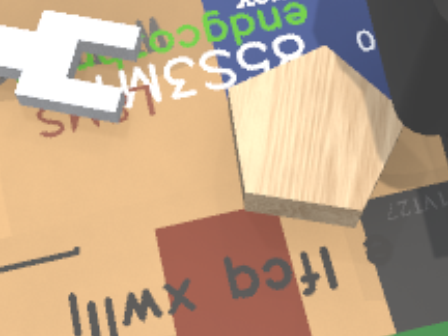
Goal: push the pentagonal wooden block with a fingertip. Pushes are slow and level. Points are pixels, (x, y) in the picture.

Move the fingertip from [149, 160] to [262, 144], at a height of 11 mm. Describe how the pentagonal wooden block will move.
It slides along with almost no turn.
